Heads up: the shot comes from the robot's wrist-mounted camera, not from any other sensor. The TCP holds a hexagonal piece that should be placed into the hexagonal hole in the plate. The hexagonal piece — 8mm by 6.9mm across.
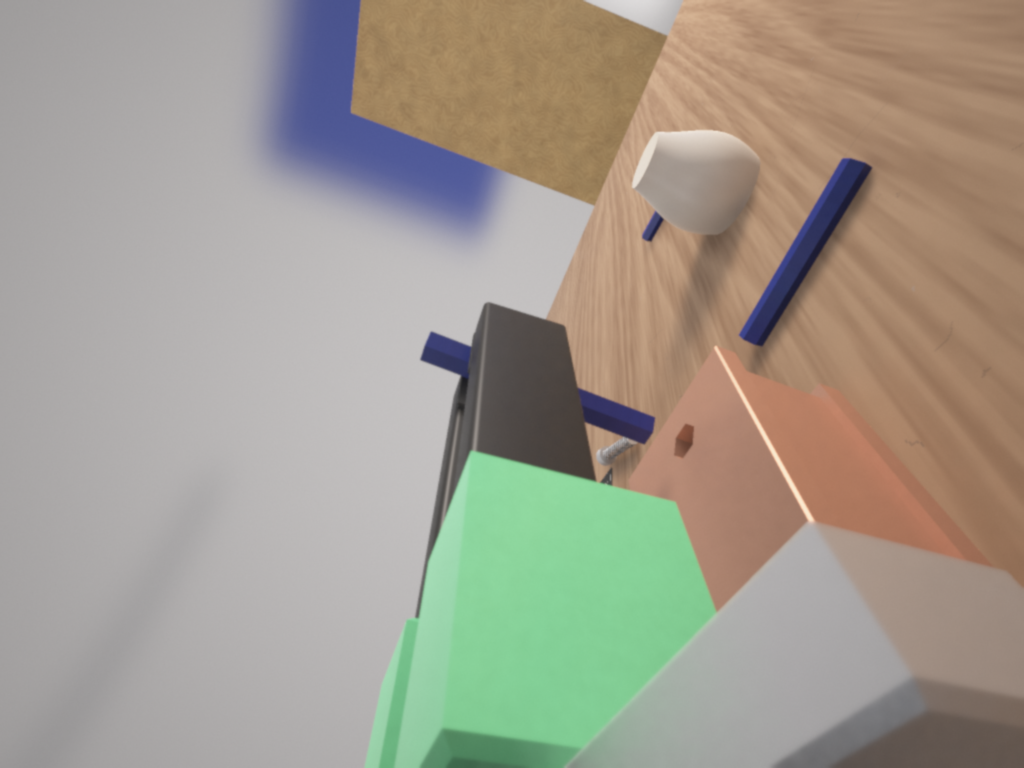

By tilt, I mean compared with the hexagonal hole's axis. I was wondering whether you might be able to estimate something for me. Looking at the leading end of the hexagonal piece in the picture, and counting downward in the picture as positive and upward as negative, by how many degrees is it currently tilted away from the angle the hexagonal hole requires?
+1.8°
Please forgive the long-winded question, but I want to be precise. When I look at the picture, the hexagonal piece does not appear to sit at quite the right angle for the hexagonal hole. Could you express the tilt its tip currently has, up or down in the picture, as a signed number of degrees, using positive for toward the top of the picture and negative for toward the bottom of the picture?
-1.8°
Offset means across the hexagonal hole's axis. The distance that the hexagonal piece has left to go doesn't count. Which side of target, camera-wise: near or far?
Far.
